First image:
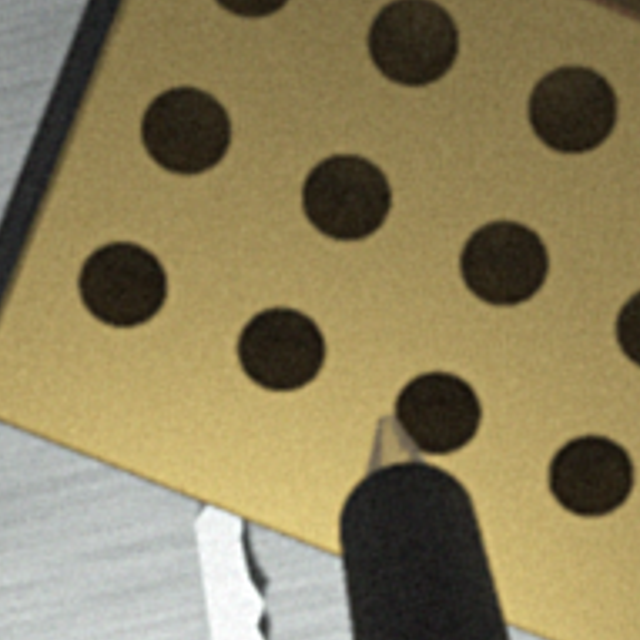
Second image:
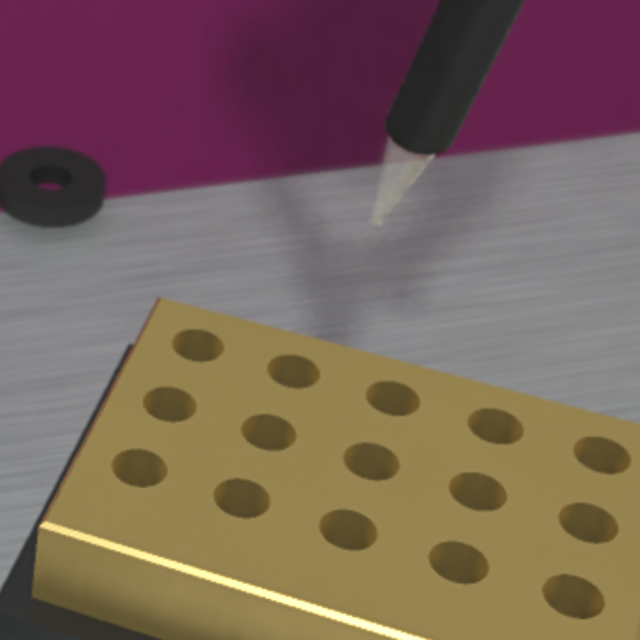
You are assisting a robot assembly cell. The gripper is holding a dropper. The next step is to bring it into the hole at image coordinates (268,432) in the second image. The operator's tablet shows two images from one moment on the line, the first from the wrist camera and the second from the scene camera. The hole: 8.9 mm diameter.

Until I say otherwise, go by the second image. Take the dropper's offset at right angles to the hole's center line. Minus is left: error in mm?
8.0 mm

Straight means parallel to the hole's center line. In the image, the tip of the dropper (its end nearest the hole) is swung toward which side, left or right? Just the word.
left

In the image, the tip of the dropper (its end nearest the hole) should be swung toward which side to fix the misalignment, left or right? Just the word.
right

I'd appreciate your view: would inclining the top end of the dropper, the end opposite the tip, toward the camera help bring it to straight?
No

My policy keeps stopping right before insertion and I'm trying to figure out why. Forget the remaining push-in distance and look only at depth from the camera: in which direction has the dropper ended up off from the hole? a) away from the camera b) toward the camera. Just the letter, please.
b

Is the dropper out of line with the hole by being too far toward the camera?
Yes
